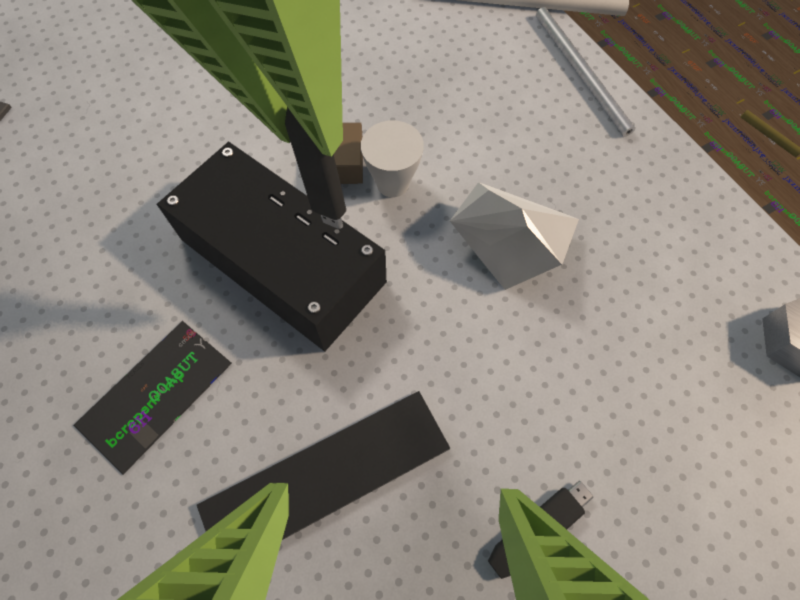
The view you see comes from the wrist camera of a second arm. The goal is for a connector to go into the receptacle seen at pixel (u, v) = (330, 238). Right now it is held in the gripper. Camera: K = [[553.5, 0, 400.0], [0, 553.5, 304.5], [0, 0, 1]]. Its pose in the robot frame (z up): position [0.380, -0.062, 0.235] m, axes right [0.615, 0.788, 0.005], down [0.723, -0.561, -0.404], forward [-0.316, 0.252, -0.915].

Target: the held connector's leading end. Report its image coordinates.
(332, 223)
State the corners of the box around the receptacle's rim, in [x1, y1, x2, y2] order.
[321, 231, 339, 245]
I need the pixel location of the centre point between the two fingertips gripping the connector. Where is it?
(311, 140)
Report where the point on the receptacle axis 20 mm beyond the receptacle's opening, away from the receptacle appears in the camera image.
(324, 212)
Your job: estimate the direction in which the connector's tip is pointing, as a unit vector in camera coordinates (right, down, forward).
[0.08, 0.55, 0.83]
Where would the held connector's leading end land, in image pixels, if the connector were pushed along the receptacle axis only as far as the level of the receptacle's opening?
(342, 273)
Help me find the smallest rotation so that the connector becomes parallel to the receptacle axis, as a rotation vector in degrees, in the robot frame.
[2, 10, 0]
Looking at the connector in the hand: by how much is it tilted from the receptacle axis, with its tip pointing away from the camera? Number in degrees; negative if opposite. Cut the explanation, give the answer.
-10
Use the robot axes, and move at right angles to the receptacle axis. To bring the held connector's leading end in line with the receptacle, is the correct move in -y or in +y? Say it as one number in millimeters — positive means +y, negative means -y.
5.5
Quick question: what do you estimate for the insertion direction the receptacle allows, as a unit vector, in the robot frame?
[0.00, 0.00, -1.00]
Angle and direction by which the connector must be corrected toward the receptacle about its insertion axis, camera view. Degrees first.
8° clockwise
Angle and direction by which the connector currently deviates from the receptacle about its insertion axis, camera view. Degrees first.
8° counterclockwise
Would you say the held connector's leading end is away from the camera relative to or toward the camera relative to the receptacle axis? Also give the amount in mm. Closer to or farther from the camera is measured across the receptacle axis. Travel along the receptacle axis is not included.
17.5 mm toward
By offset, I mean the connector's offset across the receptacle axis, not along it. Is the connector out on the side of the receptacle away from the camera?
No
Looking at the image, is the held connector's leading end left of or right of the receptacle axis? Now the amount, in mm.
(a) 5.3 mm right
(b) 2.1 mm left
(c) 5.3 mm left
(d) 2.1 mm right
d
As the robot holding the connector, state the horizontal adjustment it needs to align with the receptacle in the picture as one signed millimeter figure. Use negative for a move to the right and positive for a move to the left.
+2.1 mm
